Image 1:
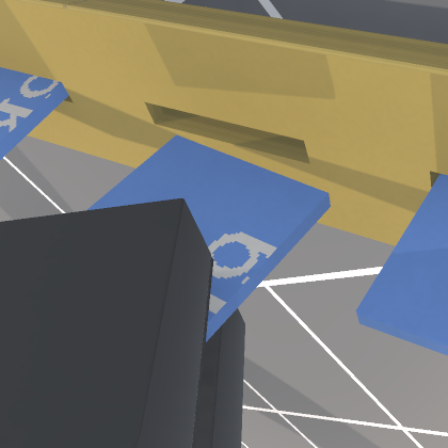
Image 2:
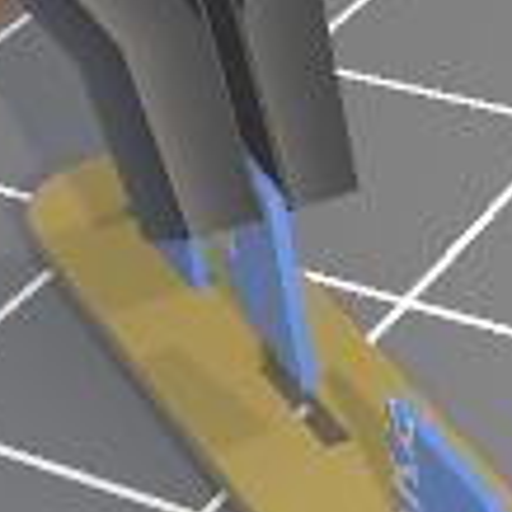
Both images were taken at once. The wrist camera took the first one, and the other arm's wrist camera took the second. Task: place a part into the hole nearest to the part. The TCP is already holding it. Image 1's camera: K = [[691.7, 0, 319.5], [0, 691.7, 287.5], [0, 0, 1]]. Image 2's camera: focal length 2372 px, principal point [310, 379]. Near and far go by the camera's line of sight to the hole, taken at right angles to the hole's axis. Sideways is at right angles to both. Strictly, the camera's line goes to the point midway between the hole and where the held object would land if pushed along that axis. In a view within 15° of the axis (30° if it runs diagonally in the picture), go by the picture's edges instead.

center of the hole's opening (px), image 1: [223, 131]
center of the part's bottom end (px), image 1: [250, 167]
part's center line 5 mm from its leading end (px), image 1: [224, 192]
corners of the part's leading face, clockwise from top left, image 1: [177, 134], [329, 192], [331, 205], [181, 146]
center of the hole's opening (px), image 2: [295, 392]
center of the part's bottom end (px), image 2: [272, 338]
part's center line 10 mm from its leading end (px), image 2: [261, 282]
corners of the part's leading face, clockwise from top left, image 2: [229, 291], [243, 286], [317, 388], [303, 394]
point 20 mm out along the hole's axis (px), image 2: [280, 266]
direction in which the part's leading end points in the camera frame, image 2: [0.13, 0.72, 0.68]
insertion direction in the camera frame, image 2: [0.09, 0.80, 0.60]
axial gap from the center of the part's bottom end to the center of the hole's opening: 4.2 mm
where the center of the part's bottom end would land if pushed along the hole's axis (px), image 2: [275, 364]
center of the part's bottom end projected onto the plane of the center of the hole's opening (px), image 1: [268, 145]
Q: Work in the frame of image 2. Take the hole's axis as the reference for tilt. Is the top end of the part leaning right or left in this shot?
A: Left.
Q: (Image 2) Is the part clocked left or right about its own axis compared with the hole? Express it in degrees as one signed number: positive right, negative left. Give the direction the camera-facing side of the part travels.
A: -2
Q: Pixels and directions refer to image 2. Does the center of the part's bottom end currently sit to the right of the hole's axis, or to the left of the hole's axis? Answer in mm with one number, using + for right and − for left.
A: -2.2
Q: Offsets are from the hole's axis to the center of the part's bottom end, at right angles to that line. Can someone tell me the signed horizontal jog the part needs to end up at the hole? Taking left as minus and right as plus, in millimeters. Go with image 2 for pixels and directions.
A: +2.2 mm
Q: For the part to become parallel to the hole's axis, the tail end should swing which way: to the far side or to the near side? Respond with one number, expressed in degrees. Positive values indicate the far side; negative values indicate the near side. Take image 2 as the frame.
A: 6
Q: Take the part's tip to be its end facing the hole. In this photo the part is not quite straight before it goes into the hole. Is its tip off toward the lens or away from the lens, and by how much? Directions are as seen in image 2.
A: Away from the lens, 6°
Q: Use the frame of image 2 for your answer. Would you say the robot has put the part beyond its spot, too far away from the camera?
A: Yes
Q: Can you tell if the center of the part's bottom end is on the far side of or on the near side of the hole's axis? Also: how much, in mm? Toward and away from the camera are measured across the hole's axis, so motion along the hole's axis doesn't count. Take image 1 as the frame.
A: 4.5 mm to the near side
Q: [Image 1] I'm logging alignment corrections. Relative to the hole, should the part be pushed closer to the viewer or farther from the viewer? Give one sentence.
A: It should be pushed farther from the viewer.
